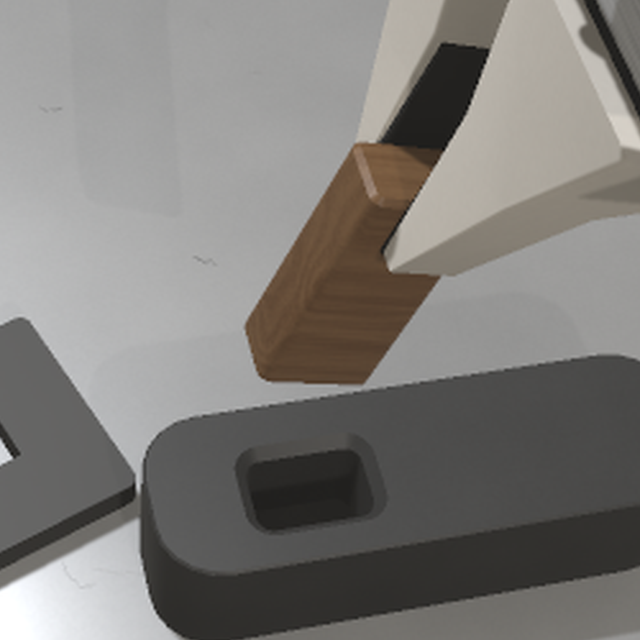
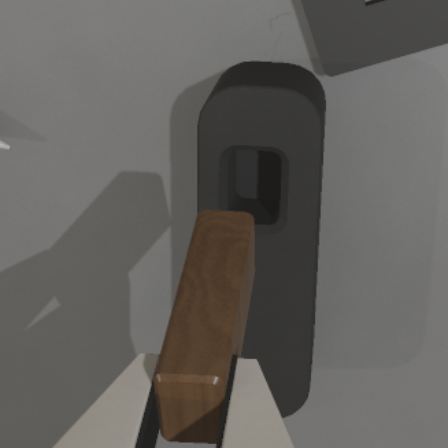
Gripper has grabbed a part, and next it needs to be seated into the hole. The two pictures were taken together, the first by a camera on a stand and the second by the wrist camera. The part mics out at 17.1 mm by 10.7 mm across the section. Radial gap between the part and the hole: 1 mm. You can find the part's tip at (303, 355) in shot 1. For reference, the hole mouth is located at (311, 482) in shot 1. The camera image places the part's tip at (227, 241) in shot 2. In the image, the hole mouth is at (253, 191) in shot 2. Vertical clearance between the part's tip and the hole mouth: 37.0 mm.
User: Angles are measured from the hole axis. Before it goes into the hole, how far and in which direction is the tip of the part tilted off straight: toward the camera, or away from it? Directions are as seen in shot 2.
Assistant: 17° toward the camera
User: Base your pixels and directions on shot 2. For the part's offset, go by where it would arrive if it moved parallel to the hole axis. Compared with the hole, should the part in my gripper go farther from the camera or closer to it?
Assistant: It should go farther from the camera.
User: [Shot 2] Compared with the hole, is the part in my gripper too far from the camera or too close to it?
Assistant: It's too close to the camera.
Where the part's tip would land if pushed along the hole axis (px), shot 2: (249, 171)
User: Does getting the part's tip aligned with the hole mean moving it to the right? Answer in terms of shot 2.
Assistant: Yes
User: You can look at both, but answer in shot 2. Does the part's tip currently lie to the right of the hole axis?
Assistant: No
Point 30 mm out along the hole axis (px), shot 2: (236, 248)
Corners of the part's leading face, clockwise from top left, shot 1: (246, 326), (344, 331), (361, 384), (261, 380)
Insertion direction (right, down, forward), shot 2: [-0.02, -0.31, 0.95]
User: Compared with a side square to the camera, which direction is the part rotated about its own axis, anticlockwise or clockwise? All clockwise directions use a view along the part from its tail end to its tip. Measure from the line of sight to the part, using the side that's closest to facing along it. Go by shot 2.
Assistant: Anticlockwise
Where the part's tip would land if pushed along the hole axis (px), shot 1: (281, 493)
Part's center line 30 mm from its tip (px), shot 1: (395, 217)
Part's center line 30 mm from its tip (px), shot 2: (199, 369)
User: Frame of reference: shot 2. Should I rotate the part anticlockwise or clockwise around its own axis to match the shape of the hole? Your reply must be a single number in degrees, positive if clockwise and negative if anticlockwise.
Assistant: 0
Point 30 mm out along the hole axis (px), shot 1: (331, 373)
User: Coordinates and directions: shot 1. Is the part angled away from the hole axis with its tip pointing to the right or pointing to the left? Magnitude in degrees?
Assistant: Left, 17°
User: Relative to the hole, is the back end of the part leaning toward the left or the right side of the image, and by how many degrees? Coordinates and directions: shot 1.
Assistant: Toward the right side, 17 degrees
